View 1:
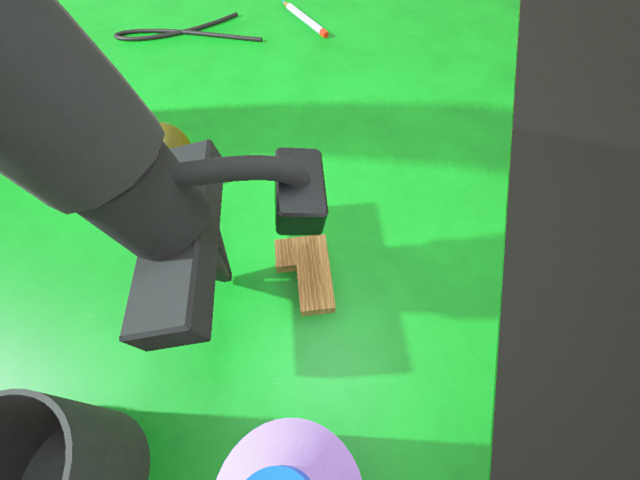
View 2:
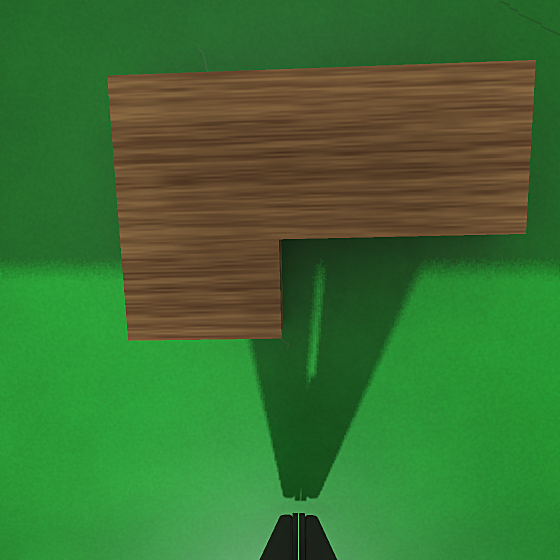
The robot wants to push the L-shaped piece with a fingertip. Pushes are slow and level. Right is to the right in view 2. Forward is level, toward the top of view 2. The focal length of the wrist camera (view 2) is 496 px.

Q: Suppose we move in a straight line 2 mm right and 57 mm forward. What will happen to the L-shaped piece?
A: It slides along with almost no turn.
